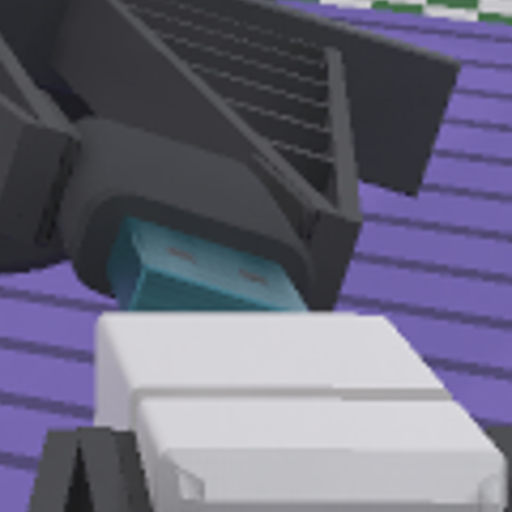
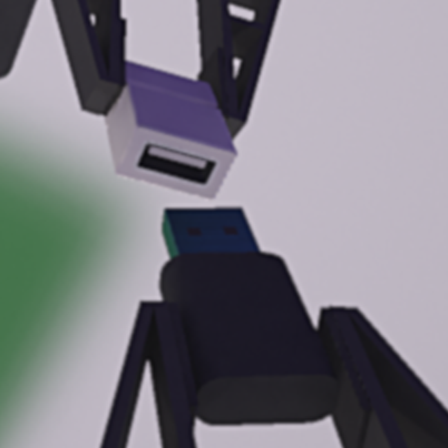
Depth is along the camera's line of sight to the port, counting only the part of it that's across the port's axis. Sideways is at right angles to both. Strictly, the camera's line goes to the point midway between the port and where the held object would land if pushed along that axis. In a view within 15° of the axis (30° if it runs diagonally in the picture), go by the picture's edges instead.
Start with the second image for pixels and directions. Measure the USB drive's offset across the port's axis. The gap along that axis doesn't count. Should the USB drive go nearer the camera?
Yes
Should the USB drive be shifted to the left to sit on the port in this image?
Yes
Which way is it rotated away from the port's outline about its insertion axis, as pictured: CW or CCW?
CCW
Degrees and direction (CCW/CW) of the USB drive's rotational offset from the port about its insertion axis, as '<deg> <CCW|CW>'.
17.0 CCW
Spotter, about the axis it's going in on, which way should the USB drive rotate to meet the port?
Clockwise
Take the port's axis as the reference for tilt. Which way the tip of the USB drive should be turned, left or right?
It should be turned to the right.
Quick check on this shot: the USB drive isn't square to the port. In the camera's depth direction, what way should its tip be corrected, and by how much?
Away from the camera, 1.9°
